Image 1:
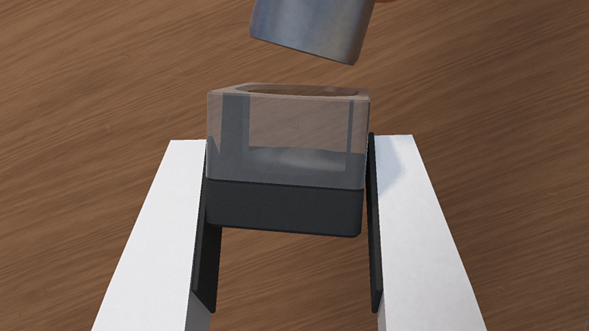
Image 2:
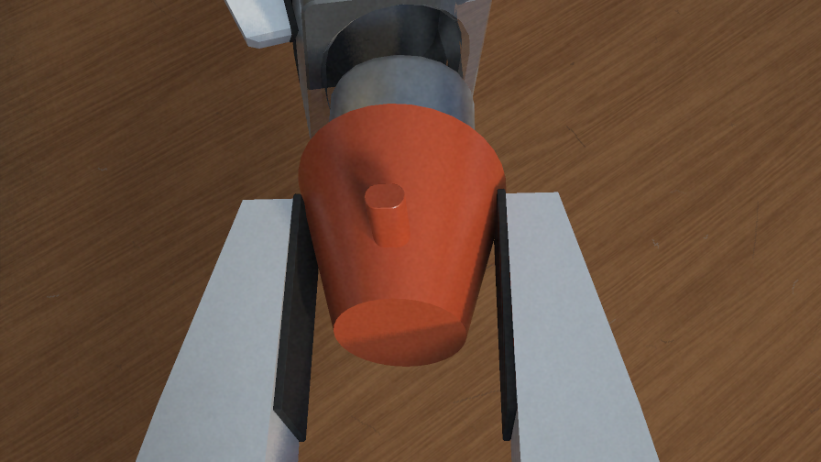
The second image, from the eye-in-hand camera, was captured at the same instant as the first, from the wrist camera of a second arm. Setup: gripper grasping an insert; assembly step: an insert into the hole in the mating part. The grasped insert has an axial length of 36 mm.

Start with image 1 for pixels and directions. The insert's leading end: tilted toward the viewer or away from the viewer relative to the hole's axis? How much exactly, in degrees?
0°

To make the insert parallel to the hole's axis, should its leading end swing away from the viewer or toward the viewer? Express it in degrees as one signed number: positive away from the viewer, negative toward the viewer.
0

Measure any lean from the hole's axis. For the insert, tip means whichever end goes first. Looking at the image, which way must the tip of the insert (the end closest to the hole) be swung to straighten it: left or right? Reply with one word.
right

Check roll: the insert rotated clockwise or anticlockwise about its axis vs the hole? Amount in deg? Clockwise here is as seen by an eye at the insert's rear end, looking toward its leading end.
8° anticlockwise

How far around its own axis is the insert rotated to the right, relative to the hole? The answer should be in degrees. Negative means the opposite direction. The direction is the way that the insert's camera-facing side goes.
8

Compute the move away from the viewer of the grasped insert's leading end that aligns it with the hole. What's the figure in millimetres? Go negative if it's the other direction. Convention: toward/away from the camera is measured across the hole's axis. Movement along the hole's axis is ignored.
0

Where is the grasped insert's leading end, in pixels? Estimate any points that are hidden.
x=301, y=51

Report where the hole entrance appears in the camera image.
x=299, y=89

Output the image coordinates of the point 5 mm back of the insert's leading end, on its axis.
x=308, y=26

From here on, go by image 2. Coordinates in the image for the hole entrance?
x=394, y=80

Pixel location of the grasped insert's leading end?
x=404, y=116

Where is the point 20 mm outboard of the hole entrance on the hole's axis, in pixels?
x=422, y=183

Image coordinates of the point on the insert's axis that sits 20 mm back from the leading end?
x=402, y=229

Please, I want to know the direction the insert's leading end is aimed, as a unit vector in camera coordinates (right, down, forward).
[0.01, -0.88, 0.47]

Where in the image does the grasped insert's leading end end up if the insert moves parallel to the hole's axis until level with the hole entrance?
x=394, y=80

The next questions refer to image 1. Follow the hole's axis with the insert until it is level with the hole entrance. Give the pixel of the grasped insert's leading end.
x=299, y=89

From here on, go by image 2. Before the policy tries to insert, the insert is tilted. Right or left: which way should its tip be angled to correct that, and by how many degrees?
Left, 13 degrees

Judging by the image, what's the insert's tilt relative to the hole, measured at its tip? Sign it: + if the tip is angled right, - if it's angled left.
13°
